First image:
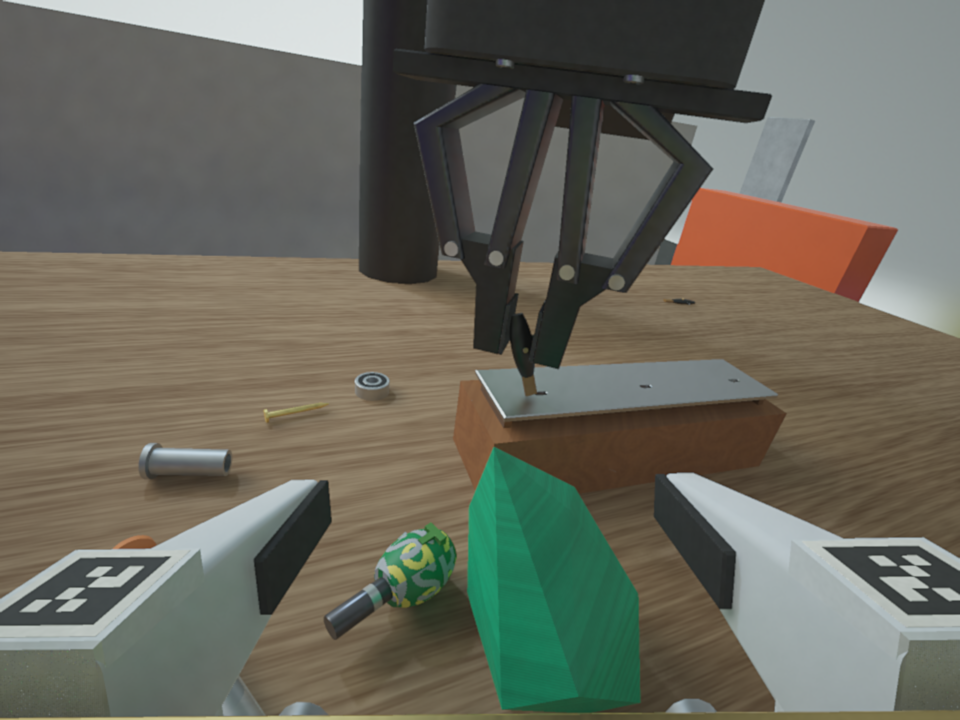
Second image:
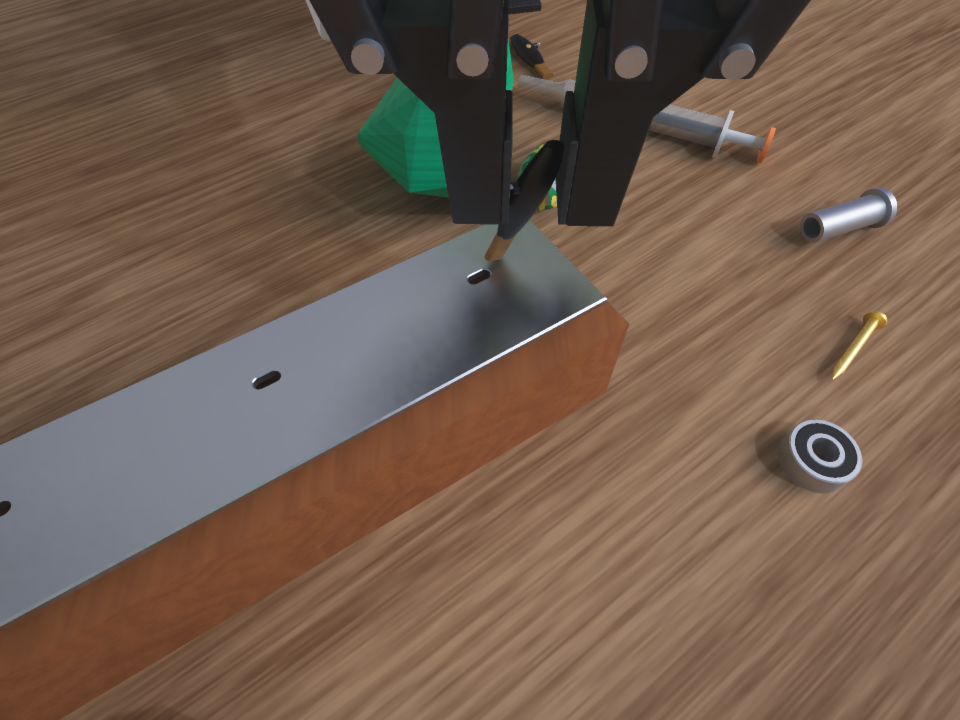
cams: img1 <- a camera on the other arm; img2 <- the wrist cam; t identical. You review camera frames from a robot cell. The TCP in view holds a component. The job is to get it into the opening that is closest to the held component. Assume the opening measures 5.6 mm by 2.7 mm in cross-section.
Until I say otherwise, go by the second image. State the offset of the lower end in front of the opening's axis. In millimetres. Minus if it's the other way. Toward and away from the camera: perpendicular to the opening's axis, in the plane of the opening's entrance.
-5
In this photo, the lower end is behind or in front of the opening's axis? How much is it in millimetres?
Behind, 5 mm
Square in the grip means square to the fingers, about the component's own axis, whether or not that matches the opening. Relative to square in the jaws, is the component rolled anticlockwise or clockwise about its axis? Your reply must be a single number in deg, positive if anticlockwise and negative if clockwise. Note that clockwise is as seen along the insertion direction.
31.6
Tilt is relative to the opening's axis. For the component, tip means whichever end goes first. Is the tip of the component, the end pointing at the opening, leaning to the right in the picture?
No
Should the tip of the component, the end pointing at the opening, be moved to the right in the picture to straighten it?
Yes
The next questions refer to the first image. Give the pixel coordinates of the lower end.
[531, 394]
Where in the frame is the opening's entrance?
[540, 393]
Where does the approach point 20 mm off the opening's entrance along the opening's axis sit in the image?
[550, 347]
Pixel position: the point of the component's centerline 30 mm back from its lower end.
[517, 319]
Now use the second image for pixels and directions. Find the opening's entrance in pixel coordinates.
[479, 276]
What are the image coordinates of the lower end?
[493, 256]
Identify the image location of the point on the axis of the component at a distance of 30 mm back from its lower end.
[551, 152]
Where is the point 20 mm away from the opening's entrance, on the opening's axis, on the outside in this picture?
[478, 207]
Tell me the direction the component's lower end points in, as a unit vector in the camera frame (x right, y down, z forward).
[-0.34, 0.50, 0.80]
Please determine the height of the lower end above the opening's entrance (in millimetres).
1 mm
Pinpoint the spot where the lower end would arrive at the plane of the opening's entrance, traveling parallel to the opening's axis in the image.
[493, 260]
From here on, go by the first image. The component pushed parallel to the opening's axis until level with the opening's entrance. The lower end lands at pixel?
[530, 397]
